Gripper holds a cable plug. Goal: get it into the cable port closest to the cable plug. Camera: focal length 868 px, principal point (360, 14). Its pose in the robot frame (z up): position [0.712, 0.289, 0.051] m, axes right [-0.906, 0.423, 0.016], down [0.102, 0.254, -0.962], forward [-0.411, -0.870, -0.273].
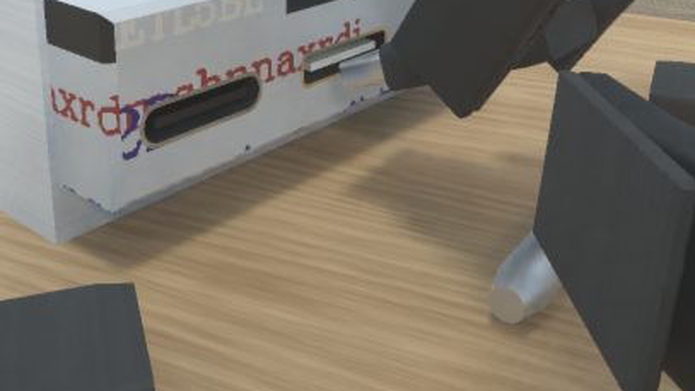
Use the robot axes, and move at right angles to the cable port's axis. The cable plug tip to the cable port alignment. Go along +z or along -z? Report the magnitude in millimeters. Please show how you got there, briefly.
Move down in the image ≈ 0.0 mm, along [0.37, 0.17, -0.91]
Move farther from the camera ≈ 0.0 mm, along [-0.83, -0.39, -0.40]
z: 0.0 × -0.91 + 0.0 × -0.4 = 0.0 mm
So: 0.0 mm
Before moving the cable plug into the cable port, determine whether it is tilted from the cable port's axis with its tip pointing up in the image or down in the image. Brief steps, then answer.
Tip at (375, 64)
30 mm back along its center line: (494, 40)
If it were straight, that would be at (489, 96)
The difference has a component of 55.8 px up in the image
At about 4.85 px/mm, that's 55.8 / 4.85 = 11.5 mm
Its rear end leans asin(11.5 / 30) = 23° that way, so its tip points down in the image
So: down
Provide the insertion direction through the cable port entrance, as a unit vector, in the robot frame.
[0.43, -0.90, 0.00]
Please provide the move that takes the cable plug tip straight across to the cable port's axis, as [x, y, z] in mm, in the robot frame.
[0.0, 0.0, 0.0]
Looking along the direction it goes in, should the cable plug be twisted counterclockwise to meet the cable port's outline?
Yes.
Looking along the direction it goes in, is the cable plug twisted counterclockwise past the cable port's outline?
No.
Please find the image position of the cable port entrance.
(346, 56)
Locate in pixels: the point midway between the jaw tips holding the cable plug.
(487, 56)
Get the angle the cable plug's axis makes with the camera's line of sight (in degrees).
57
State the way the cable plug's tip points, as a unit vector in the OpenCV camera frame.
[-0.81, 0.20, 0.55]
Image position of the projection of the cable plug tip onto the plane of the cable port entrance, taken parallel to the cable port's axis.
(346, 56)
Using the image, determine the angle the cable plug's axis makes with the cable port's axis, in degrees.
23
